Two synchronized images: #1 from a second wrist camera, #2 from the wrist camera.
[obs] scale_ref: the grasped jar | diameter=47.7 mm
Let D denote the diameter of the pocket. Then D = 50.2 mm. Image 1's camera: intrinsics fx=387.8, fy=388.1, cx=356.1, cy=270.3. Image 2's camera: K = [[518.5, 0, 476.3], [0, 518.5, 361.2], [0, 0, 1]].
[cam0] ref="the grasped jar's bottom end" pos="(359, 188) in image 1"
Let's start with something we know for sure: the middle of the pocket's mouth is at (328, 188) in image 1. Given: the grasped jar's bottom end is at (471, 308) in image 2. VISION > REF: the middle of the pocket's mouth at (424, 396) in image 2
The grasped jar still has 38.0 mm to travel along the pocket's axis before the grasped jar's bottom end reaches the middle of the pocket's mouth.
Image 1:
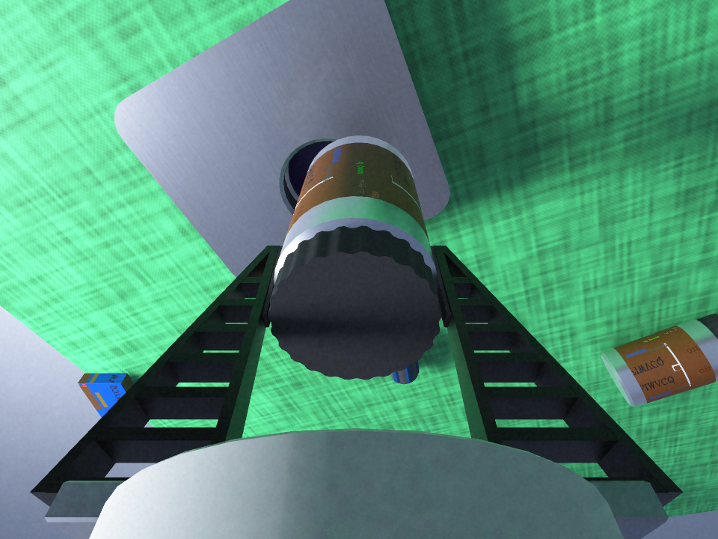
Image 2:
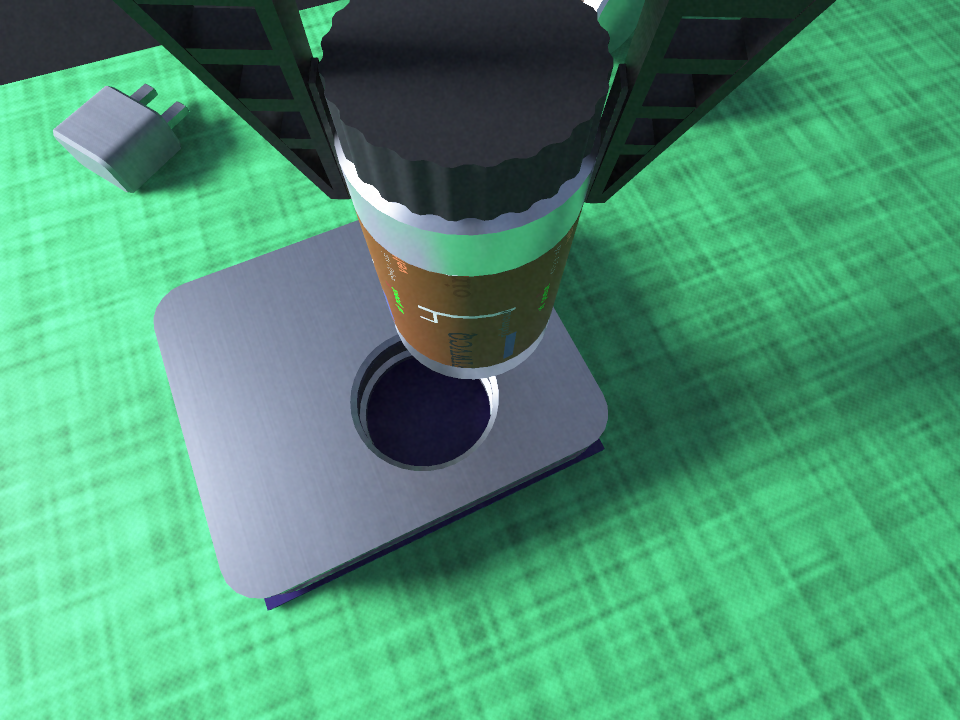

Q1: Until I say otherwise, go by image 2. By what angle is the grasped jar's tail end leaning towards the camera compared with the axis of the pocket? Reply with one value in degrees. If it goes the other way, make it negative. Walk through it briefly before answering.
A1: If it were straight, the grasped jar would be seen about 26° from end-on
It's seen about 27° from end-on
Its tail end leans 27 - 26 = 1° further from the camera, so its leading end points nearer to the camera
Answer: -1
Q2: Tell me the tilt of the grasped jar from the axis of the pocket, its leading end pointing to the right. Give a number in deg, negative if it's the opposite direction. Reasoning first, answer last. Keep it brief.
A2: Leading end at (471, 308)
50 mm back along its center line: (469, 204)
If it were straight, that would be at (473, 206)
The difference has a component of 3.9 px to the left
At about 4.55 px/mm, that's 3.9 / 4.55 = 0.9 mm
Its tail end leans asin(0.9 / 50) = 1° that way, so its leading end points to the right
Answer: 1
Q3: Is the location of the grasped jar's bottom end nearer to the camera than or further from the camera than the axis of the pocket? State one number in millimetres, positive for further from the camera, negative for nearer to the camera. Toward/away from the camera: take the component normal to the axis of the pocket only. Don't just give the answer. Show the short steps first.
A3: Image 2: leading end at (471, 308), pocket at (424, 396)
Image 1: leading end at (359, 188), pocket at (328, 188)
Let g be the gap along the axis, d the offset away from image 2's camera, and s the offset to the right in image 2
s ≈ 18.5 mm
In image 2 it looks 22.5 mm out along the axis: 0.3 g + 0.94 d - 0.16 s = 22.5
In image 1 it looks -1.9 mm out along the axis: 0.42 g - 0.87 d - 0.26 s = -1.9
Solving: g = 37.9 mm, d = 15.0 mm
Answer: 15.0
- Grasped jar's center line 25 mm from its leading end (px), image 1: (358, 215)
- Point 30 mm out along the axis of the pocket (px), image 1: (325, 214)
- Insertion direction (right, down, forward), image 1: [0.00, -0.59, 0.80]
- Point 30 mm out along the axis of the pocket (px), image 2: (417, 368)
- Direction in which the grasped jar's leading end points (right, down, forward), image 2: [0.00, 0.36, 0.93]
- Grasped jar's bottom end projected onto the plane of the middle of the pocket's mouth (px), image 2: (470, 353)
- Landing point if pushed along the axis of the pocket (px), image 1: (359, 157)
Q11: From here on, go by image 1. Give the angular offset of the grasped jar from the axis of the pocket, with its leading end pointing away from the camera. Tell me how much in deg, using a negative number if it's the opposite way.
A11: 1
